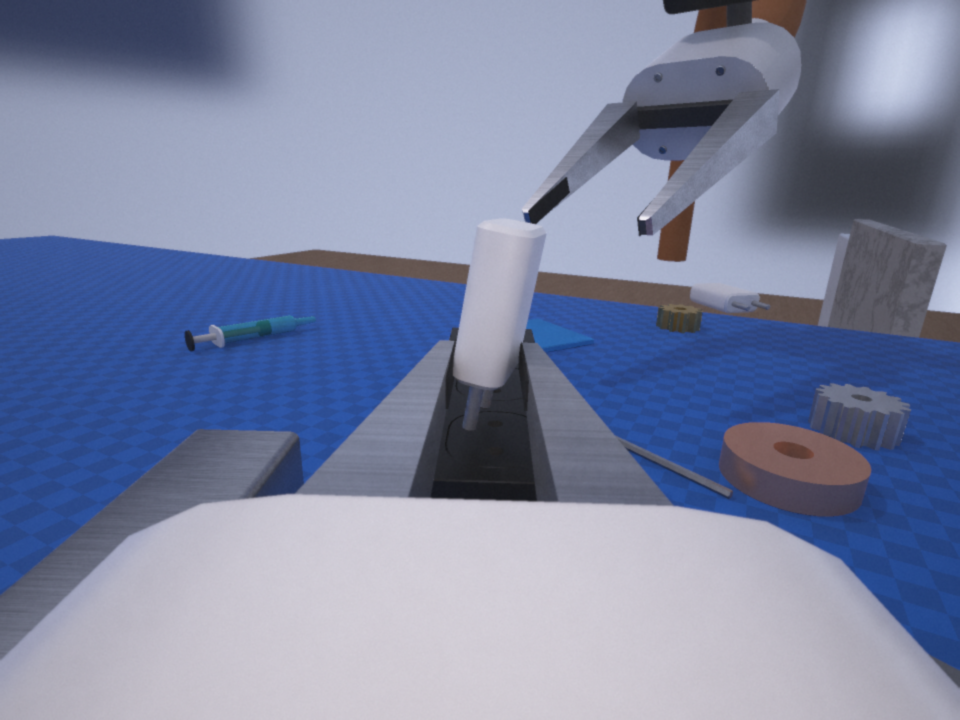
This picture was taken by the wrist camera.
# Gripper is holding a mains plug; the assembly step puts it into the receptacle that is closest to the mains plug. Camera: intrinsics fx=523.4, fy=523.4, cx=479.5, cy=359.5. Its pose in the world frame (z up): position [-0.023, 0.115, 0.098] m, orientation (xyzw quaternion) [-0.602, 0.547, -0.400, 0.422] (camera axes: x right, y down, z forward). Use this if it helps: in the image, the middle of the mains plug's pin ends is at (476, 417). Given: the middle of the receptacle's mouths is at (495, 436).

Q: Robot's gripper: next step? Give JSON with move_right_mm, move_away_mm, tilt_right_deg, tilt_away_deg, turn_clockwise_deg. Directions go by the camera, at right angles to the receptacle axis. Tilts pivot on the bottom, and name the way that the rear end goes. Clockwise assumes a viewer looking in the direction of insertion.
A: {"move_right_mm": 6.1, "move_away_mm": -5.5, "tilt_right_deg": -9, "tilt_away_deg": 1, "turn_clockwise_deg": -14}
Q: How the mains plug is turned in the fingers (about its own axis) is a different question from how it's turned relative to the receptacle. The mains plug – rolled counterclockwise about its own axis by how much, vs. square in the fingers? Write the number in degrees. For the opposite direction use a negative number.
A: -14
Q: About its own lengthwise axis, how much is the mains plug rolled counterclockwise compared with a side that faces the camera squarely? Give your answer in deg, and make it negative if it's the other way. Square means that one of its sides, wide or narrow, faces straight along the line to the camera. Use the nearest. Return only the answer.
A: -11
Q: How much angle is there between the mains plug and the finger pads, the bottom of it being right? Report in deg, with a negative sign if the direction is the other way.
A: -9
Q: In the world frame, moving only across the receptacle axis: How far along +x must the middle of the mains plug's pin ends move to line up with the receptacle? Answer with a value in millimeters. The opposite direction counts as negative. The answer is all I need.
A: -5
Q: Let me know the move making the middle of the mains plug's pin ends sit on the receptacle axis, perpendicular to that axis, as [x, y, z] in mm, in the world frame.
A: [-5.2, -6.5, 0.0]
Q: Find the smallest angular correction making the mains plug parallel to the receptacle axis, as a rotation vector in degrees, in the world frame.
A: [-9, 0, 0]
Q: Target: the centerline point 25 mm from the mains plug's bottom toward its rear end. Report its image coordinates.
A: (490, 346)
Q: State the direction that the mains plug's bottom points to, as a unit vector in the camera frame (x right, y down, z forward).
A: [-0.18, 0.93, 0.33]
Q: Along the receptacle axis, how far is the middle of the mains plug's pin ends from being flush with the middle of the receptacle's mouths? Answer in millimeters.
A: 4 mm
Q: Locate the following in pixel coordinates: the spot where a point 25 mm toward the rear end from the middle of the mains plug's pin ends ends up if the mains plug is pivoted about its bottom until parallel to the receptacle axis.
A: (478, 344)
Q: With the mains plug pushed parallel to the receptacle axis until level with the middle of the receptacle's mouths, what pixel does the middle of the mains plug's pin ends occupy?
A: (476, 428)
